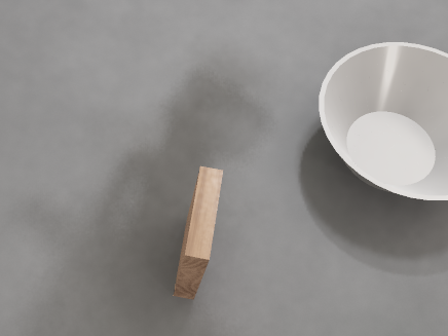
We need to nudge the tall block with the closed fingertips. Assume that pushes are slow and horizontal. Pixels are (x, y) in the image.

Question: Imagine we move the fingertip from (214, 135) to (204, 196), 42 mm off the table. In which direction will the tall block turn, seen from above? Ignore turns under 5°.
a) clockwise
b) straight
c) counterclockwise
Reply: b
